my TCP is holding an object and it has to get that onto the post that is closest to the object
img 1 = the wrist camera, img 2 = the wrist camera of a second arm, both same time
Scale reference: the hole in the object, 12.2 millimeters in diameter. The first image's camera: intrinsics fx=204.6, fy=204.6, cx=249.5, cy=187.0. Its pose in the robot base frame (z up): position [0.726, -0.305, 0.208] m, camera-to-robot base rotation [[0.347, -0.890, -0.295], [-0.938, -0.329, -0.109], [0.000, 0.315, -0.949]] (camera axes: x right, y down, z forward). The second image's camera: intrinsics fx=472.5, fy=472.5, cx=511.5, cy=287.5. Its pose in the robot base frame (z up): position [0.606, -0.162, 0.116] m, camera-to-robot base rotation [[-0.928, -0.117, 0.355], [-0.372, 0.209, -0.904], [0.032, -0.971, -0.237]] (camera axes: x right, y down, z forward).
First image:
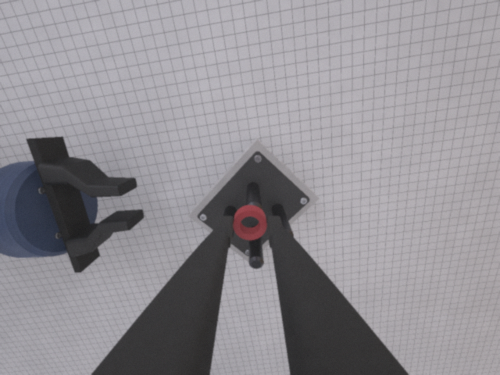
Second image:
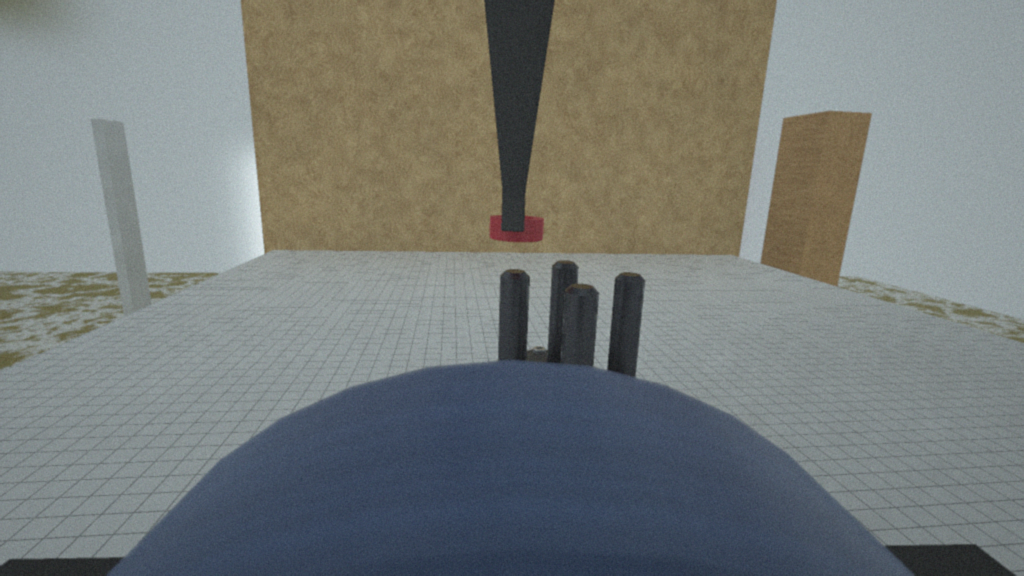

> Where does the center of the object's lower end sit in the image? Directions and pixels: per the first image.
(249, 219)
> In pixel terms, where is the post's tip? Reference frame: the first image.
(254, 210)
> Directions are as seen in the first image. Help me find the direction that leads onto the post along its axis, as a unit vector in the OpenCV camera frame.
[0.00, -0.31, 0.95]
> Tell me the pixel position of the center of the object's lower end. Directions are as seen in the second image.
(516, 238)
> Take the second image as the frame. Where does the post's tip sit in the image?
(515, 270)
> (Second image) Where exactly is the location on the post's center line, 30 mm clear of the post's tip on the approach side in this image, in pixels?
(517, 191)
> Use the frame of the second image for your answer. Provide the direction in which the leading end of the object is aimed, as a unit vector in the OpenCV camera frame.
[-0.04, 0.97, 0.24]
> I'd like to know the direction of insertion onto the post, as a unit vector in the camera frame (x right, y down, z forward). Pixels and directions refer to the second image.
[-0.03, 0.97, 0.24]
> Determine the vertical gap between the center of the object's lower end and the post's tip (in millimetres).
12.9 mm
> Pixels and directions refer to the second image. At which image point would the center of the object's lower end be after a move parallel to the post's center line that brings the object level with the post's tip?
(514, 272)
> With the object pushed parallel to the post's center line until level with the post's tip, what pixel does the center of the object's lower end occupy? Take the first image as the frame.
(249, 210)
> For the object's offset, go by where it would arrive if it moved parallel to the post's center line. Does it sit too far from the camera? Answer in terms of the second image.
No.
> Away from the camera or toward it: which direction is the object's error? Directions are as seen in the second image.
Toward the camera.
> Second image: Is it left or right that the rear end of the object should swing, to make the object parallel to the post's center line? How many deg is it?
Left, 1°
